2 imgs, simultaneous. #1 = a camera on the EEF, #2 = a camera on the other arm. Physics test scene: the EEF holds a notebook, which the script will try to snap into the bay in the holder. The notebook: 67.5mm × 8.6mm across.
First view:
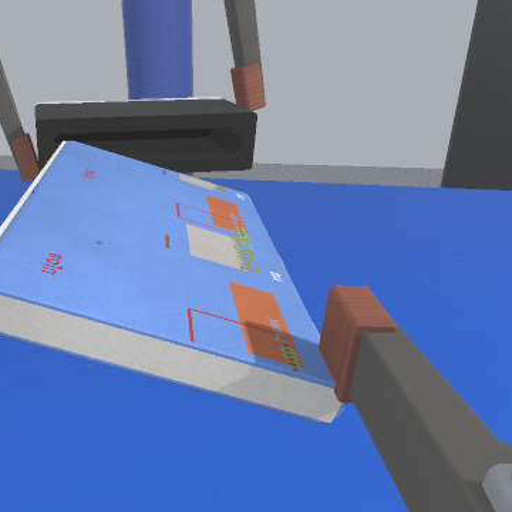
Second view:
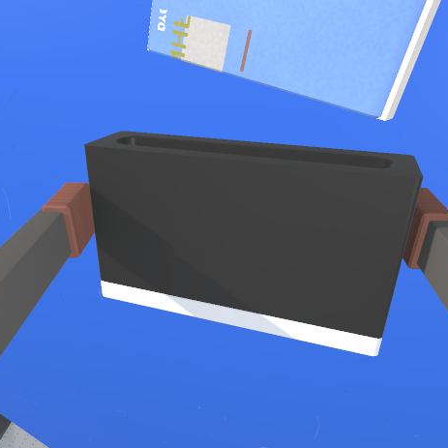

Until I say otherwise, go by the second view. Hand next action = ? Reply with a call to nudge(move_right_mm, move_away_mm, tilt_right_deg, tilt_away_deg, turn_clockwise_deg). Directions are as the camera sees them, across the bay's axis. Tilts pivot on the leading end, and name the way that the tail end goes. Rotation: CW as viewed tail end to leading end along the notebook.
nudge(-1.7, -8.0, -10, 3, -16)
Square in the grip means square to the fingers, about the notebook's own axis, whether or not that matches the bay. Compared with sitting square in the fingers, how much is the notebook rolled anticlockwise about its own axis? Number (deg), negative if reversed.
-16
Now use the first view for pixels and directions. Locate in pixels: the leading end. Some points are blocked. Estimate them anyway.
(156, 179)
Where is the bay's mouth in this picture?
(148, 145)
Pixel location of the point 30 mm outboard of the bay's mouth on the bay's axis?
(164, 163)
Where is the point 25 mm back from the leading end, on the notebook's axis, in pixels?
(156, 198)
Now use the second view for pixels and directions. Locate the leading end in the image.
(253, 79)
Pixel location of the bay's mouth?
(242, 150)
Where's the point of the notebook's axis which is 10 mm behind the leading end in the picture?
(263, 34)
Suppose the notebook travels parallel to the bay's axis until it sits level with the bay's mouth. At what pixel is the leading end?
(249, 143)
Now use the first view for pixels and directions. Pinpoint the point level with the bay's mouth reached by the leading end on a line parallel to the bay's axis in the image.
(148, 169)
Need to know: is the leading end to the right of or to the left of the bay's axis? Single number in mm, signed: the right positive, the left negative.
0
